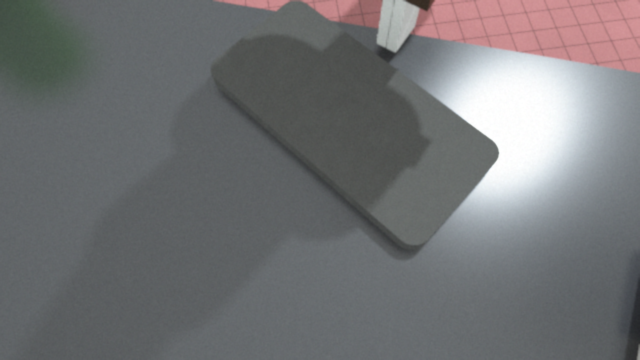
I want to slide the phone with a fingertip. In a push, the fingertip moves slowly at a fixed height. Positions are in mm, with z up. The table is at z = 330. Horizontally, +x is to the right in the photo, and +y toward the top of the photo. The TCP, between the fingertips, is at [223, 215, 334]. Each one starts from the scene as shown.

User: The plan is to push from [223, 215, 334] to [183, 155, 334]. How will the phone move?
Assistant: It slides, and turns counterclockwise by about 20° (seen from above).

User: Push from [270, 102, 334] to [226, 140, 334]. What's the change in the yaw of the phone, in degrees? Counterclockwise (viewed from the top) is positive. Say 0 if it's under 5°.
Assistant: 0

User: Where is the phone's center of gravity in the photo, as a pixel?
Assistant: [347, 111]

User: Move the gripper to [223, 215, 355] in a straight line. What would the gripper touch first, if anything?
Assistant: Nothing

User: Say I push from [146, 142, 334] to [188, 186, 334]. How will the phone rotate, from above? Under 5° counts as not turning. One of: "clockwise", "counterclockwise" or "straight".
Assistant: clockwise

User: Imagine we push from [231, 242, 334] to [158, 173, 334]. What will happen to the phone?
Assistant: It slides, and turns counterclockwise by about 40° (seen from above).
